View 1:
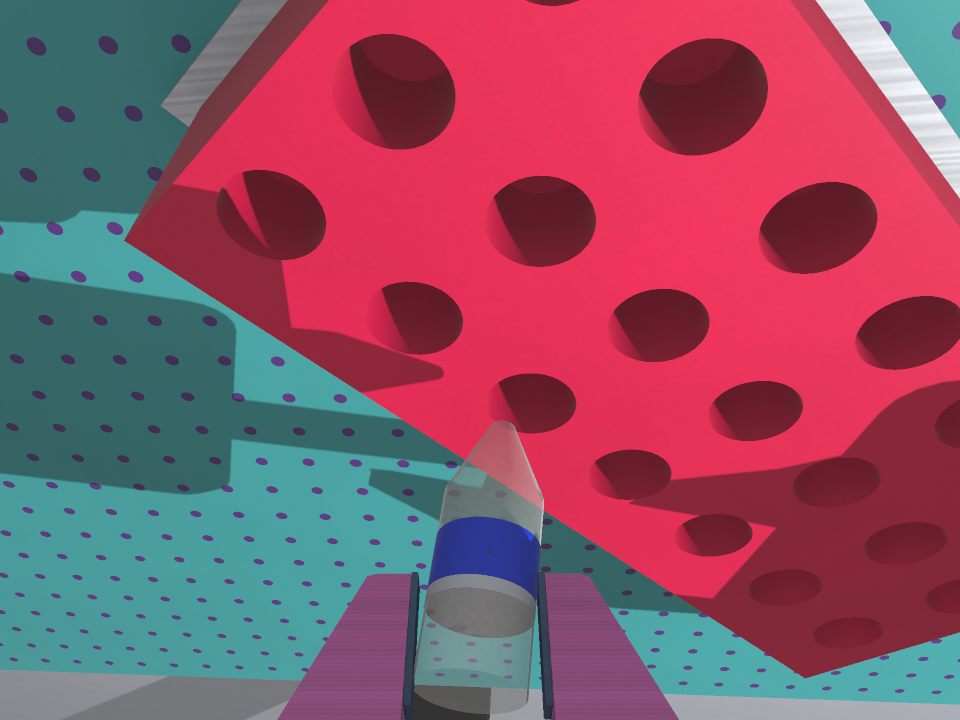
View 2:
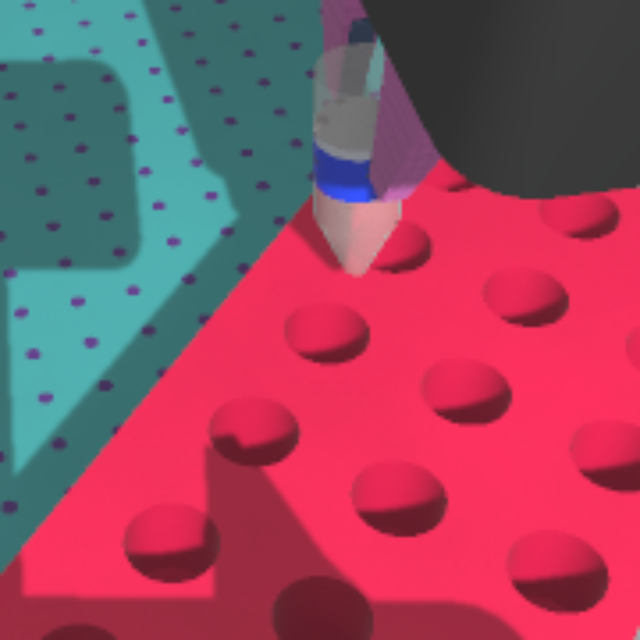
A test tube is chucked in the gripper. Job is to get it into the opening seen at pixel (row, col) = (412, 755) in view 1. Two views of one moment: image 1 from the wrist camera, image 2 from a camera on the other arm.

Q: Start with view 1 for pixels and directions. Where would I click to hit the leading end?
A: (503, 427)
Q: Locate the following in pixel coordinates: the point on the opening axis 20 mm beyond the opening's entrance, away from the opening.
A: (777, 507)
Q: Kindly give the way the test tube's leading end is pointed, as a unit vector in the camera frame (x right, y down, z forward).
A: [0.12, -0.74, 0.66]
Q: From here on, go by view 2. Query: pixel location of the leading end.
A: (355, 268)
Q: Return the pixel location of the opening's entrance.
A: (398, 497)
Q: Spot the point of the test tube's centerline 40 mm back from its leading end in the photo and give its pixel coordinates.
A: (361, 84)
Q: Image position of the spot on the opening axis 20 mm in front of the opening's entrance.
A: (414, 421)
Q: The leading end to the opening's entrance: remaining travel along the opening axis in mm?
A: 10.6 mm
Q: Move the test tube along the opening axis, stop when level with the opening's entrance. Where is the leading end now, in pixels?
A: (349, 309)
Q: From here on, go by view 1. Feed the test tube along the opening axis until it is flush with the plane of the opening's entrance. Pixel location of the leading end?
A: (505, 380)
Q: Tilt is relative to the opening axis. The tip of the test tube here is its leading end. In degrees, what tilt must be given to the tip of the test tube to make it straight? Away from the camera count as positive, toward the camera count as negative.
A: +2°
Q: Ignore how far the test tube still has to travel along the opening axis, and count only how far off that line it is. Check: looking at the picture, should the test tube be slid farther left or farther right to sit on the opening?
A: Farther right
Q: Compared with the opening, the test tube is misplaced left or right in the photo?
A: Left
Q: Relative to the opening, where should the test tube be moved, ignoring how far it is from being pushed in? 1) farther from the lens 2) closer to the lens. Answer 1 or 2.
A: 1
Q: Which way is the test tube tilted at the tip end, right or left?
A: Right
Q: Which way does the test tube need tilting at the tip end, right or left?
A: Left
